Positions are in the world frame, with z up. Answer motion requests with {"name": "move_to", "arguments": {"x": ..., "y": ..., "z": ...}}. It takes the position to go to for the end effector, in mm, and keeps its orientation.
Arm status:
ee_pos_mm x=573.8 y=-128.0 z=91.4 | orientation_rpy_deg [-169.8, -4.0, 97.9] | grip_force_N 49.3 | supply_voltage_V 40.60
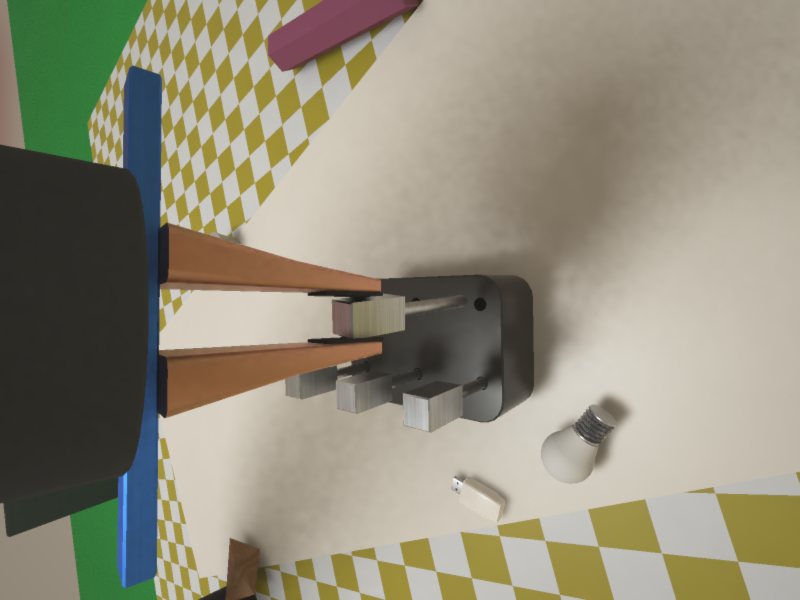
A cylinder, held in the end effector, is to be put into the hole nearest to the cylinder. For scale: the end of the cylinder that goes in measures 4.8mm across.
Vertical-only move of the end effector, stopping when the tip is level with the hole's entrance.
{"name": "move_to", "arguments": {"x": 573.8, "y": -128.0, "z": 82.9}}
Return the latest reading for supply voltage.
40.60 V
